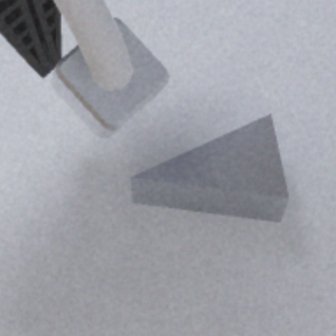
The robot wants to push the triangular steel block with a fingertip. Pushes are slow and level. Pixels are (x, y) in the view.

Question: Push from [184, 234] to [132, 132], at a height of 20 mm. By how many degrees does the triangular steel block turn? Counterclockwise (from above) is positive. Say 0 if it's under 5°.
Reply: -38
